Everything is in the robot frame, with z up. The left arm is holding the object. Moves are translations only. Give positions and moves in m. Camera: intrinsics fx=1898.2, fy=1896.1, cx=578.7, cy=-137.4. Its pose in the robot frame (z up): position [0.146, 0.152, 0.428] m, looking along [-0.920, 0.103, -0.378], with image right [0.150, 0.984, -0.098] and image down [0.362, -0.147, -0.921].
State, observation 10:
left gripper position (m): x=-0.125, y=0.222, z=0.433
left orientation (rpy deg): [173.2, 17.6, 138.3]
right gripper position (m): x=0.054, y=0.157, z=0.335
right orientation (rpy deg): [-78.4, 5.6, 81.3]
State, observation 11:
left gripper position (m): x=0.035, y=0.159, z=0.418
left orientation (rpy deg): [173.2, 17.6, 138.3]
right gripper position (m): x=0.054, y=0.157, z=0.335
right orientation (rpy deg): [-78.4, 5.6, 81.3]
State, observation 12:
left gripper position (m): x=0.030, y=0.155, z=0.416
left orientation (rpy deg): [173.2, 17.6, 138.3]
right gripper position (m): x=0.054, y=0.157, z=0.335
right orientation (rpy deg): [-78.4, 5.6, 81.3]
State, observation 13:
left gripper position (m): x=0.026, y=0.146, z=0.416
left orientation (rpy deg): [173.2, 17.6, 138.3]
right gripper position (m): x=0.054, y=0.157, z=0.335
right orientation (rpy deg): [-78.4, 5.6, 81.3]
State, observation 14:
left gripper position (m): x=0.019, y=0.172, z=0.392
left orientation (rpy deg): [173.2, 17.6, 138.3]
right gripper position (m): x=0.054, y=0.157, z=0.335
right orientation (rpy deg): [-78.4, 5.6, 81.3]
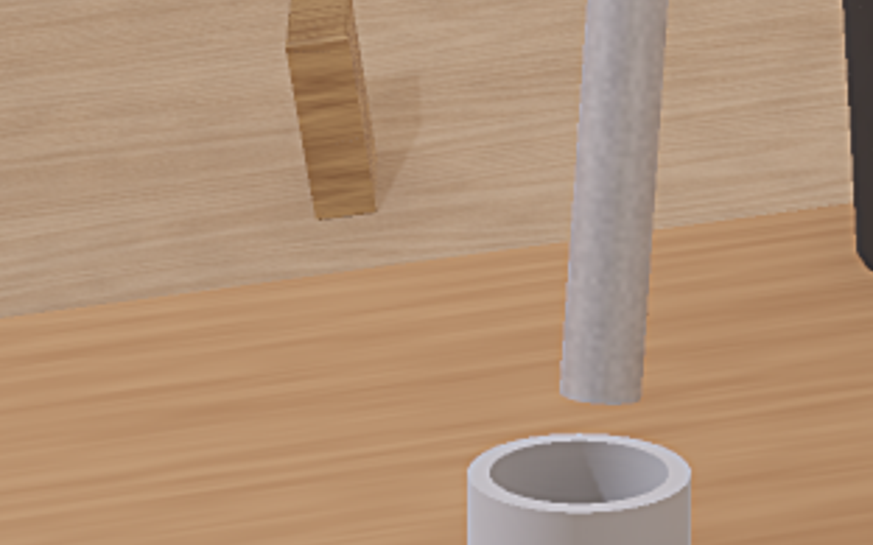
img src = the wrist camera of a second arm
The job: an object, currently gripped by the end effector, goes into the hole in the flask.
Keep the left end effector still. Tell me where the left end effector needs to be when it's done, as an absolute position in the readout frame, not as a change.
x=0.019, y=0.172, z=0.392
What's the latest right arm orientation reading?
[-78.4, 5.6, 81.3]
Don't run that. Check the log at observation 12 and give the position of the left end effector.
x=0.030, y=0.155, z=0.416
